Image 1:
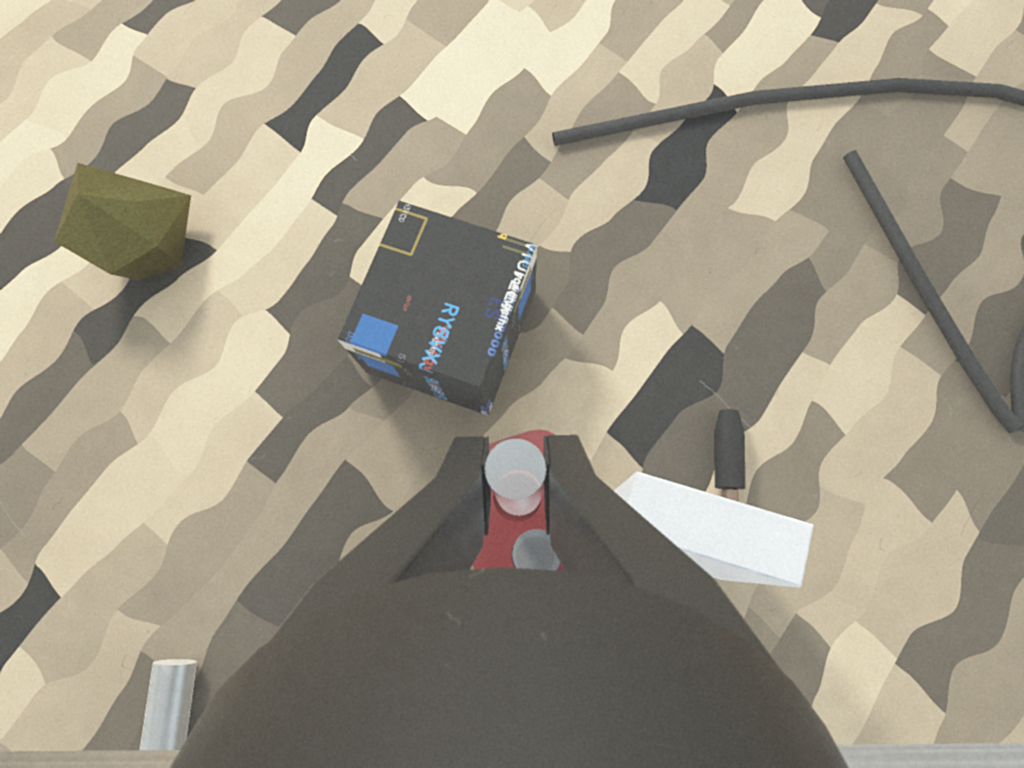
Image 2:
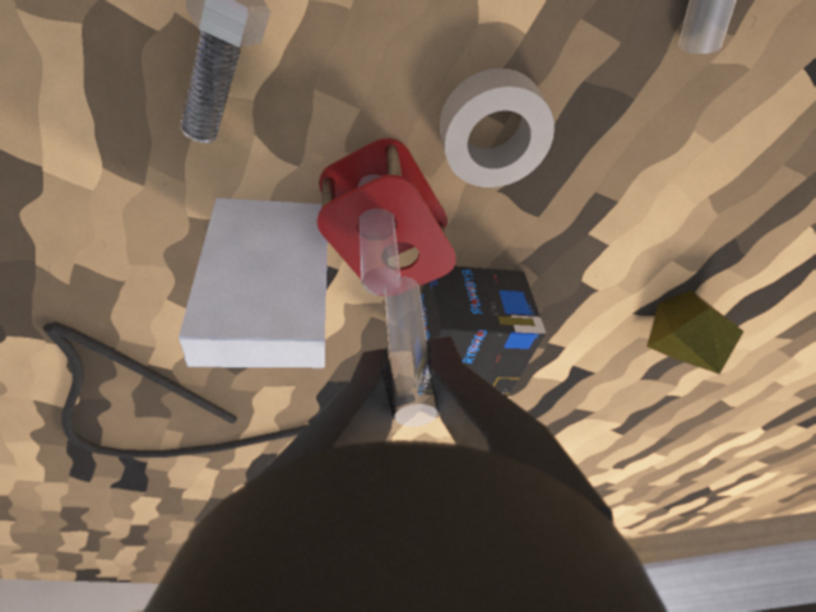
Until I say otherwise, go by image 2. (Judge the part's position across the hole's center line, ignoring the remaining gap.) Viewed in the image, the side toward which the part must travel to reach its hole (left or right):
Right

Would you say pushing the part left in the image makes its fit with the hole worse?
Yes

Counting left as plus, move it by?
-0.8 mm
